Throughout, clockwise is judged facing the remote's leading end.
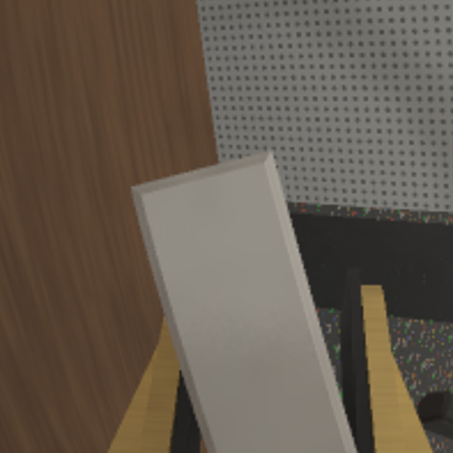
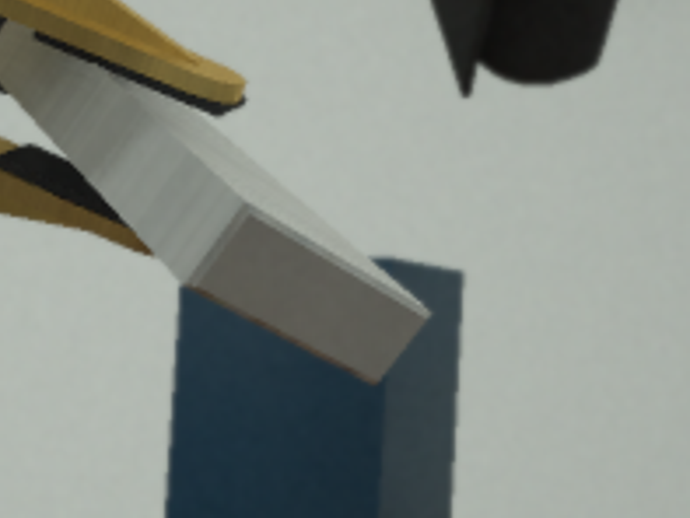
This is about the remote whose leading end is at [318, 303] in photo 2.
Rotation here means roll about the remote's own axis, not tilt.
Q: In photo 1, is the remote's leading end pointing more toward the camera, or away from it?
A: Away
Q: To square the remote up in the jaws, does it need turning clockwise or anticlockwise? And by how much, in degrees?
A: 17° anticlockwise
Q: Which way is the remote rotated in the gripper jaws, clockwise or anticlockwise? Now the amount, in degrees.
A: 17° clockwise
